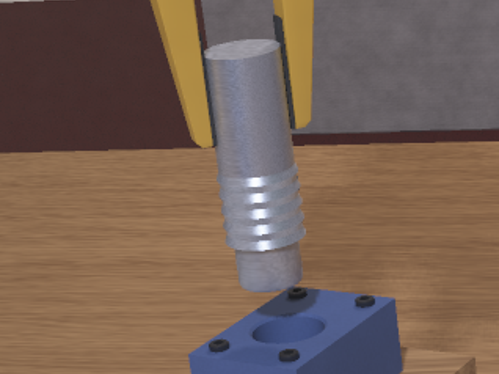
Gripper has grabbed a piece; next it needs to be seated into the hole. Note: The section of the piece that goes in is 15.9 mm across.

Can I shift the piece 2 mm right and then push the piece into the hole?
Yes. It's already straight, so go ahead.
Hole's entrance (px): [288, 328]
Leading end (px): [271, 280]
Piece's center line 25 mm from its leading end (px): [258, 184]
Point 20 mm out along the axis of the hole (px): [278, 252]
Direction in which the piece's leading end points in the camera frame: [0.11, 0.94, 0.33]
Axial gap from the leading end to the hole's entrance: 13 mm
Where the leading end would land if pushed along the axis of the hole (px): [278, 329]
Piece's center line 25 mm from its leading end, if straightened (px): [258, 184]
